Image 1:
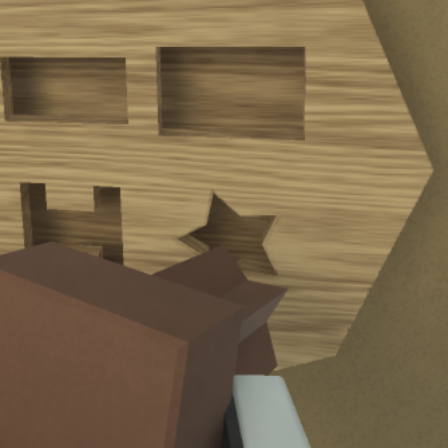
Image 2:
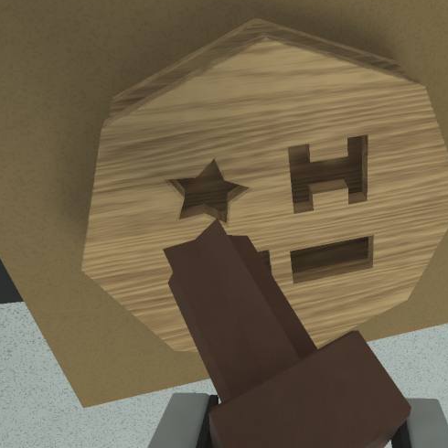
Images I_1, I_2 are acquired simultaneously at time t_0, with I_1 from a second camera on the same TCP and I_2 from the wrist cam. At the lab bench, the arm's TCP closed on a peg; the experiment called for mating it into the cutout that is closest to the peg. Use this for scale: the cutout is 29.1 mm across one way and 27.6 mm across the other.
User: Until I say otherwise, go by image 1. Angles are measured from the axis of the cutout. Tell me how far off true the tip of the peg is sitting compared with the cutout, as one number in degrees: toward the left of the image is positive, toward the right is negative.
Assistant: -20.1°
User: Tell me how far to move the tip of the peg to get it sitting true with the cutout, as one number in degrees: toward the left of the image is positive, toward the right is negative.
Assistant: 20.1°
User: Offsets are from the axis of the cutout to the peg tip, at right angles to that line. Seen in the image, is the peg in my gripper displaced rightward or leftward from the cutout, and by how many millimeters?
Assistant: Rightward, 2.2 mm
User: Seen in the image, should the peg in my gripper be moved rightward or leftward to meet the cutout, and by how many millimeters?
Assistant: Leftward, 2.2 mm
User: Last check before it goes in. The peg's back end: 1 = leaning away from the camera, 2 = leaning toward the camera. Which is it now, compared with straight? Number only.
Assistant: 2
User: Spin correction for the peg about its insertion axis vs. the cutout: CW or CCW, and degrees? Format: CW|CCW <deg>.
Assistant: CCW 5.6
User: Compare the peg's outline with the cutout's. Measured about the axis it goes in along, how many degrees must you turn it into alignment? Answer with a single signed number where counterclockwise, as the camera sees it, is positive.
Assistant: +5.6 degrees
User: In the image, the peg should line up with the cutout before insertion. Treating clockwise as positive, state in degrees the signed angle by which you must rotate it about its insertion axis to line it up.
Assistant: -5.6°
